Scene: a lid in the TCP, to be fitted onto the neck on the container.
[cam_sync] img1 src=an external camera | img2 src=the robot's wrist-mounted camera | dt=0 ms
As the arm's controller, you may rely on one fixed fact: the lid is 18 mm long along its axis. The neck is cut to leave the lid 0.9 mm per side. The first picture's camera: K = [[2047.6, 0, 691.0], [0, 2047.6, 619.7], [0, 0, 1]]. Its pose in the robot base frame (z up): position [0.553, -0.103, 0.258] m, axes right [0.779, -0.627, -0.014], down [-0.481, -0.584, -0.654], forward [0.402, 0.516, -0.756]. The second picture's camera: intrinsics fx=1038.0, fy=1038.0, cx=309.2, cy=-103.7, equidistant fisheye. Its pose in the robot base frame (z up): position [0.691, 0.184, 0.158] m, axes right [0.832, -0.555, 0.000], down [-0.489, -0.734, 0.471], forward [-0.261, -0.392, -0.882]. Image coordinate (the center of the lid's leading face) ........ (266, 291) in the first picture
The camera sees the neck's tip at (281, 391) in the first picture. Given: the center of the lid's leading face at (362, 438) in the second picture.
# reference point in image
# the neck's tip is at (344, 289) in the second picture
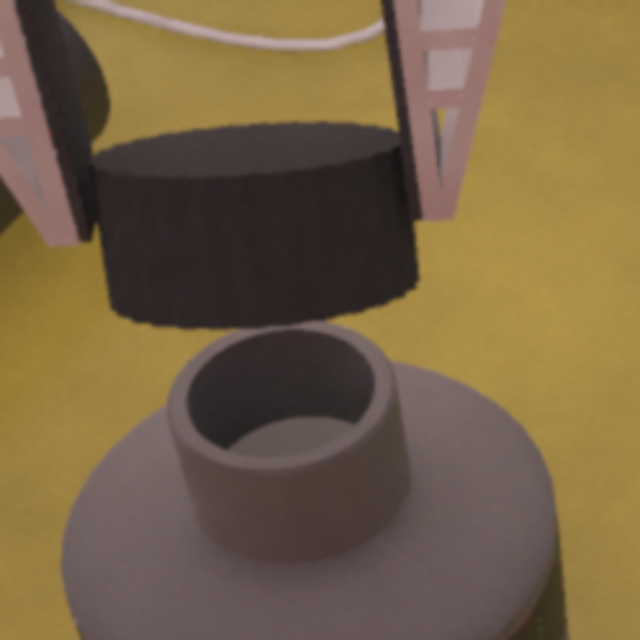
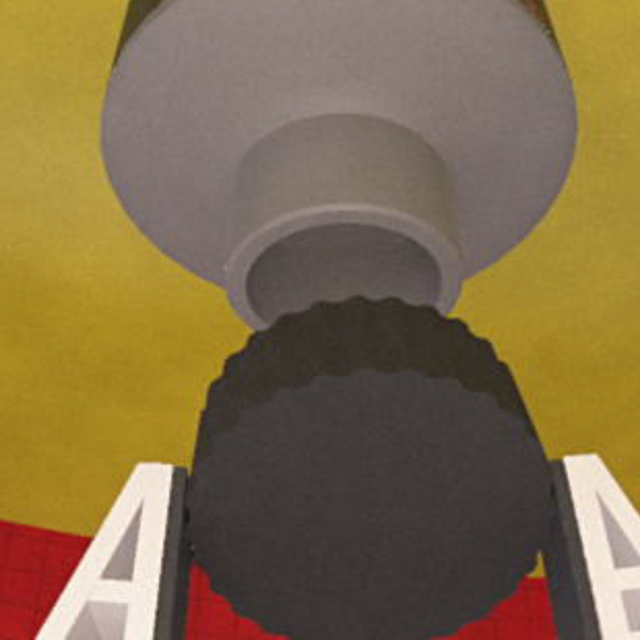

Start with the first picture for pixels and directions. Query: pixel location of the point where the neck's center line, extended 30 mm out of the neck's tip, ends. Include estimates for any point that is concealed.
(241, 214)
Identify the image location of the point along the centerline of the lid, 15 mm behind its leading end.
(252, 172)
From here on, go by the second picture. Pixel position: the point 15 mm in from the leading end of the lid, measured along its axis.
(370, 509)
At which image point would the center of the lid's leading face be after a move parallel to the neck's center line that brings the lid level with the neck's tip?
(356, 308)
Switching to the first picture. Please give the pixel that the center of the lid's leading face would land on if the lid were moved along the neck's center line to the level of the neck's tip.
(293, 410)
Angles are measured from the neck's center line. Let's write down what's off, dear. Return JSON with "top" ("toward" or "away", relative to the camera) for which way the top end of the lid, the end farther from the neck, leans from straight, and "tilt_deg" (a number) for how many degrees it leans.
{"top": "away", "tilt_deg": 25.9}
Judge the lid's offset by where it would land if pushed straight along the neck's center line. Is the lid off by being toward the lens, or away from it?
Toward the lens, 4 mm.
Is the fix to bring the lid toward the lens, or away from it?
Away from the lens, 4 mm.
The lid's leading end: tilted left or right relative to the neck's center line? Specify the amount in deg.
Left, 5.4 degrees
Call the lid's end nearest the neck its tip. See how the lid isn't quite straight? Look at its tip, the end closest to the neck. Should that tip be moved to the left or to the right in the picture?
Right
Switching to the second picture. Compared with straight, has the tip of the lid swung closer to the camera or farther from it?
farther
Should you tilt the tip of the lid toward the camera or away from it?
toward
